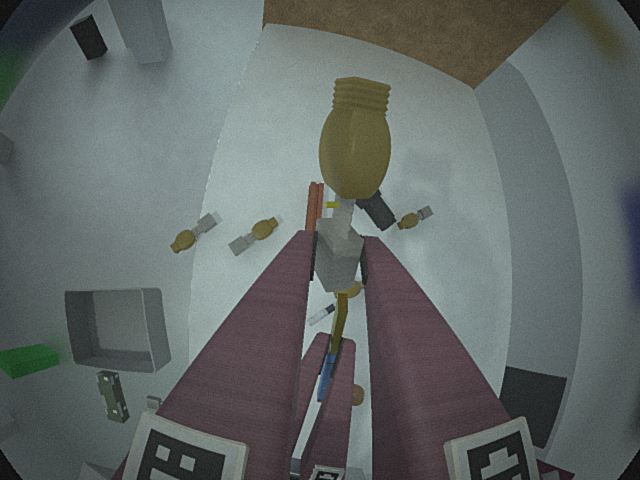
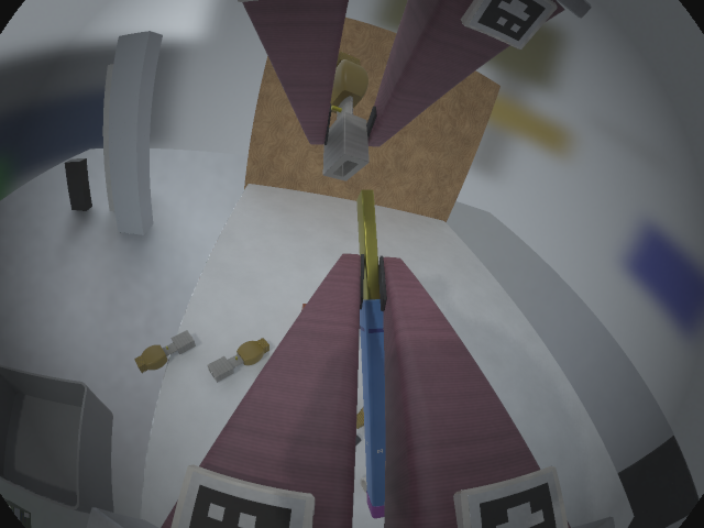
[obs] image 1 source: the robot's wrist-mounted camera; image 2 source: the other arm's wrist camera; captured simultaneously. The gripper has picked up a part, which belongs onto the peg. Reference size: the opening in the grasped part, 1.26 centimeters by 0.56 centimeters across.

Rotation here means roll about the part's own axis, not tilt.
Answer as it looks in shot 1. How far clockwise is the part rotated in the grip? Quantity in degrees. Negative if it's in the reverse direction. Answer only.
-22
